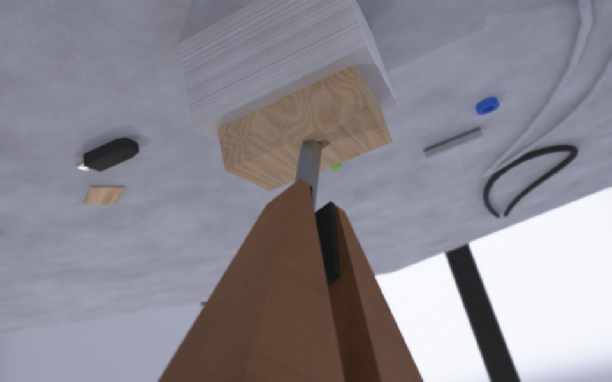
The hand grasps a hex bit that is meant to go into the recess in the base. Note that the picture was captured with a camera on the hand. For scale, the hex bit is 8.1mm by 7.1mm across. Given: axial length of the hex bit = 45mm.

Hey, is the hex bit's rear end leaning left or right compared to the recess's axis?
Left
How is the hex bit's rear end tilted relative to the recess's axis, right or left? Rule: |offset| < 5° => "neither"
Left
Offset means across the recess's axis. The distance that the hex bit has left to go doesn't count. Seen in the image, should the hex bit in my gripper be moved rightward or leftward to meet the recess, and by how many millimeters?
Rightward, 3 mm
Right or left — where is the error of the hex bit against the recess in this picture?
Left
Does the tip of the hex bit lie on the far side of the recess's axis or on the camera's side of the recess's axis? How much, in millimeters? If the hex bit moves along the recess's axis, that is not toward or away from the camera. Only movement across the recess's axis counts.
Camera's side, 5 mm
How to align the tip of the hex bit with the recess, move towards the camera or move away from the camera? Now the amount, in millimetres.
Away, 5 mm
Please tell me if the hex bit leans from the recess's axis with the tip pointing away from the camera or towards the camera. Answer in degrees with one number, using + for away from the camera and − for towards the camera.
27
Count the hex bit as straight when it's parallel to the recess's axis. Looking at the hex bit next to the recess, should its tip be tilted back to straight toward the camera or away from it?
Its tip should be tilted back toward the camera.
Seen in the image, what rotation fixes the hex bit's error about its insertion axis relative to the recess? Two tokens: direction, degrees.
clockwise 20
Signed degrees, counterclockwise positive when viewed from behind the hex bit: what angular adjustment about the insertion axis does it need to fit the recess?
-20
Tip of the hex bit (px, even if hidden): [311, 147]
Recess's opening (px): [319, 145]
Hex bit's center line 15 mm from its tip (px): [307, 176]
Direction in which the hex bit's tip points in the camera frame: [0.10, -0.73, 0.68]
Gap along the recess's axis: 2 mm
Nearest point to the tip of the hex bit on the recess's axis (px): [320, 149]
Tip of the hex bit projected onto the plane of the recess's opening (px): [309, 142]
